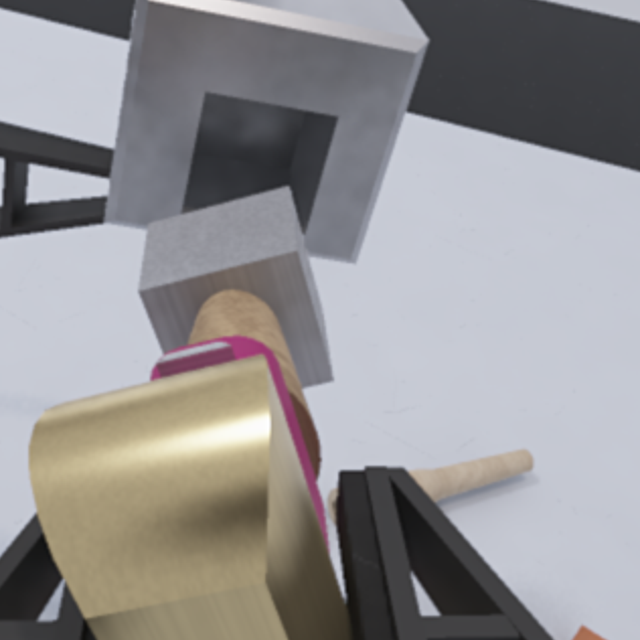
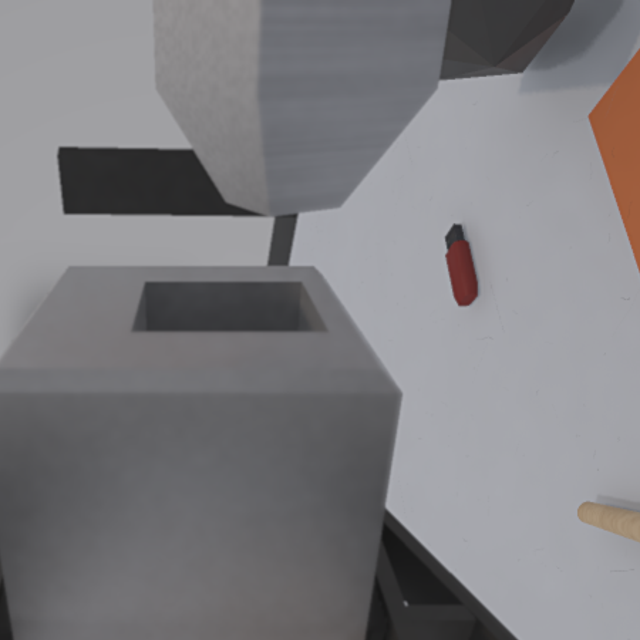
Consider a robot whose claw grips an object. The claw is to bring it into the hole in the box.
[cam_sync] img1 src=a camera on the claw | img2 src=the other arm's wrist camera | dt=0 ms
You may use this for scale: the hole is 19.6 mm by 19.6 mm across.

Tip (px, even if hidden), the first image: (236, 230)
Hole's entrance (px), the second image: (226, 303)
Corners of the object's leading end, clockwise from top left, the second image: (226, 202), (291, 194), (340, 207), (270, 216)
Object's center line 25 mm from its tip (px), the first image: (239, 326)
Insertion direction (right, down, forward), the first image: [-0.04, -0.58, 0.82]
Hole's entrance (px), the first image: (257, 167)
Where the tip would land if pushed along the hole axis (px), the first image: (233, 196)
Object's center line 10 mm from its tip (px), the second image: (288, 94)
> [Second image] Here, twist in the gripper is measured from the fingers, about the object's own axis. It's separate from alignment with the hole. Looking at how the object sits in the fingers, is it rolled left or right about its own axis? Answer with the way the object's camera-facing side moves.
Right
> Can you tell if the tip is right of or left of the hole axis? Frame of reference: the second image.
Right
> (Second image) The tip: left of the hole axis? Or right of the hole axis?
Right
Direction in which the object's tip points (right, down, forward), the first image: [0.00, -0.56, 0.83]
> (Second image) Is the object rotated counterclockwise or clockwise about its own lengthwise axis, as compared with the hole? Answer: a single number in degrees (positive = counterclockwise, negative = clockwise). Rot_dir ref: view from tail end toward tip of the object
28
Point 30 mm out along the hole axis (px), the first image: (273, 269)
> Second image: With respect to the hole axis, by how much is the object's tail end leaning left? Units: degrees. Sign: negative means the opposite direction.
0
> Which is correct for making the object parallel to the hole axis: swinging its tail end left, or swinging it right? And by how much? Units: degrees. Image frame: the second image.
0°
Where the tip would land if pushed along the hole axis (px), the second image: (275, 310)
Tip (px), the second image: (281, 204)
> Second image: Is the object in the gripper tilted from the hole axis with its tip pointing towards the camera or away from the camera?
Away
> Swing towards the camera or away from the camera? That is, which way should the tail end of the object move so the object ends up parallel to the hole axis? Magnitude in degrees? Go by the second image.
2° away
